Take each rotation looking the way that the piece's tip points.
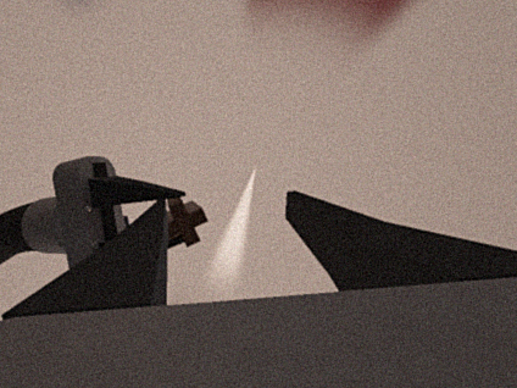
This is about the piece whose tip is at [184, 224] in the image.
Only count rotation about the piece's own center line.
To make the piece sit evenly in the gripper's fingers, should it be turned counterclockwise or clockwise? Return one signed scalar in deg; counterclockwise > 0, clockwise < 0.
16
